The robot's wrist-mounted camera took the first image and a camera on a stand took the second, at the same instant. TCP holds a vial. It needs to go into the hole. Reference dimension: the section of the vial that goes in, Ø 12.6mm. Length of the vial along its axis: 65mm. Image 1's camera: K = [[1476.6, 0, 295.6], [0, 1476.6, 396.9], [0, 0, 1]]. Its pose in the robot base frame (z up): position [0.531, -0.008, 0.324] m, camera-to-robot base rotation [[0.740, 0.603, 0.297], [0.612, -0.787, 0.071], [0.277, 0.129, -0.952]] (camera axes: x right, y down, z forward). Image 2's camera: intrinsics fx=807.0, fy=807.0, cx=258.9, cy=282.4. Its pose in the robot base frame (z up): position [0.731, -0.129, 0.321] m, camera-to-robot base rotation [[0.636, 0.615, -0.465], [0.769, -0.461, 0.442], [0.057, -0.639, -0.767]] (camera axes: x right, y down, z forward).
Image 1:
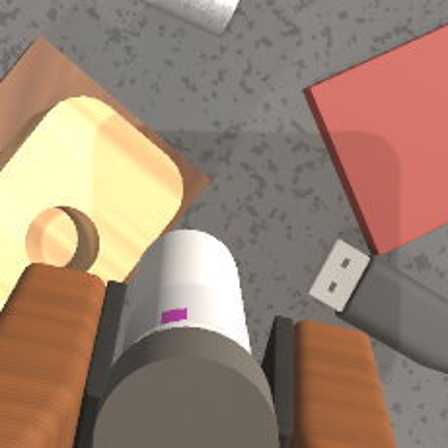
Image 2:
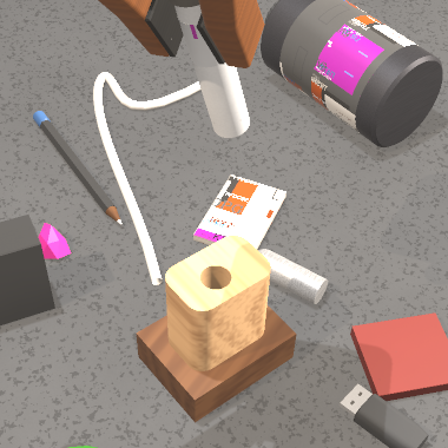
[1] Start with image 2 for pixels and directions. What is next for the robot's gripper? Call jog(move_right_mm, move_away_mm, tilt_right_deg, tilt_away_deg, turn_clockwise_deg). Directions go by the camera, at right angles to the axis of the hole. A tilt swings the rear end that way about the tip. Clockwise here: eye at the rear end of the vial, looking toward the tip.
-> jog(-4.3, 2.8, 13, 7, 0)
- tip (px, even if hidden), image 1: (186,278)
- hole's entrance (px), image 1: (62,243)
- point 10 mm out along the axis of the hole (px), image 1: (70,245)
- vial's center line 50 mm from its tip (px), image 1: (186,394)
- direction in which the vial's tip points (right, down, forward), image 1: [-0.07, -0.29, 0.96]
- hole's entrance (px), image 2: (215,277)
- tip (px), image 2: (232,126)
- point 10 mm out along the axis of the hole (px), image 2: (216,261)
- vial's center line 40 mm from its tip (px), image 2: (204,31)
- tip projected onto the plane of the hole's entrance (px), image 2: (225,282)
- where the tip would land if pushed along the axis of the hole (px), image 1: (89,253)
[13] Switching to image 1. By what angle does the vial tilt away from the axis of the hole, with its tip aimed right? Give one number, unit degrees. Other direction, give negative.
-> 12
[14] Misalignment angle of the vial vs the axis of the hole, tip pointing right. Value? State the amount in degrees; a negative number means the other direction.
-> 12
